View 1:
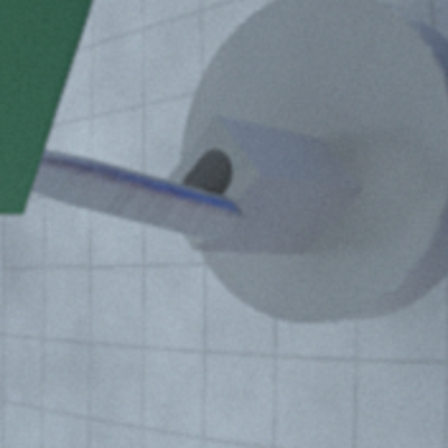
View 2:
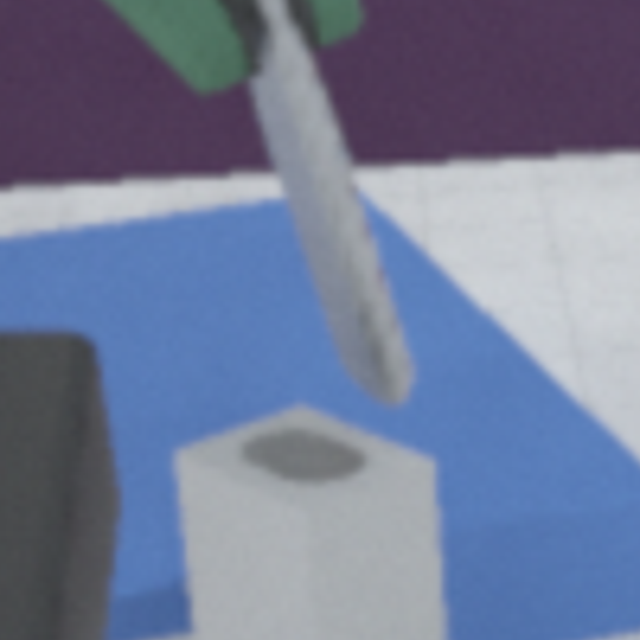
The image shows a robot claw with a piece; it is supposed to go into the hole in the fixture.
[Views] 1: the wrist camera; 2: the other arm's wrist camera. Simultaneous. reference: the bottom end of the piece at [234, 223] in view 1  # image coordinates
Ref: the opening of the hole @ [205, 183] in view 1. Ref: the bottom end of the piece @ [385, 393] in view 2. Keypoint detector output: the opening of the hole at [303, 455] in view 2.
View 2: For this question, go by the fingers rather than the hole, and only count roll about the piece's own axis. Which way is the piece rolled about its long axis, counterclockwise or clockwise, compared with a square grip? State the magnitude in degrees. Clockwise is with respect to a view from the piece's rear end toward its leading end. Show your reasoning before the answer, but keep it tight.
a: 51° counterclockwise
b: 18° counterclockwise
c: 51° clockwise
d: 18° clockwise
Across its leading end, its midline runs from [376, 400] to [394, 387]
Square in the fingers, that would run from [374, 398] to [396, 388]
So it's rolled about 18° counterclockwise
Answer: b
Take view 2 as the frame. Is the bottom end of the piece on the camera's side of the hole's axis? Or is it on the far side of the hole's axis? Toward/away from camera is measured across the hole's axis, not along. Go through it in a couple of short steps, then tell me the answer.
View 2: leading end at [385, 393], hole at [303, 455]
View 1: leading end at [234, 223], hole at [205, 183]
Let g be the gap along the axis, d the offset away from view 2's camera, and s the offset to the right in view 2
s ≈ 9.9 mm
In view 2 it looks 6.3 mm out along the axis: 0.92 g + 0.39 d - 0.01 s = 6.3
In view 1 it looks -7.1 mm out along the axis: 0.67 g - 0.72 d - 0.17 s = -7.1
Solving: g = 2.7 mm, d = 10.0 mm
Answer: Far side
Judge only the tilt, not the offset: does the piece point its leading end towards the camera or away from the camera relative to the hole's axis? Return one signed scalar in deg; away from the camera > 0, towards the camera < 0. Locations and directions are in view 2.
15
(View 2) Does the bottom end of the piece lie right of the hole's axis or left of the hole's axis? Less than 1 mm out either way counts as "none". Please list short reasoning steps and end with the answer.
Leading end at [385, 393], hole at [303, 455]
Gap along the axis ≈ 2.7 mm
Pushed straight in, it lands at [387, 415]
Its miss has a component of 86.9 px right
Scale that way ≈ 8.75 px/mm
Offset = 86.9 / 8.75 = 9.9 mm
Answer: Right
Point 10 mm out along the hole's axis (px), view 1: [173, 179]
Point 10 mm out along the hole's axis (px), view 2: [295, 373]
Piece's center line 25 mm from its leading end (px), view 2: [329, 219]
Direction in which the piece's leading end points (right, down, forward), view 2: [0.21, 0.75, 0.62]
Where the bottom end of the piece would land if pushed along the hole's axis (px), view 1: [242, 223]
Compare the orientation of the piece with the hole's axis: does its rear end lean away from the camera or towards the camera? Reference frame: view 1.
Away
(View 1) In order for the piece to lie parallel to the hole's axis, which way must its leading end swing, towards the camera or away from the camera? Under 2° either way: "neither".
Away
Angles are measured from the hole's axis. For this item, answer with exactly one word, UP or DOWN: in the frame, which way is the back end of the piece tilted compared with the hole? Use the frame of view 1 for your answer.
UP
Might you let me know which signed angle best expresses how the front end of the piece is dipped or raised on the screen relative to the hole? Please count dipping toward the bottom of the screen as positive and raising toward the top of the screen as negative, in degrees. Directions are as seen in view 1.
+8°
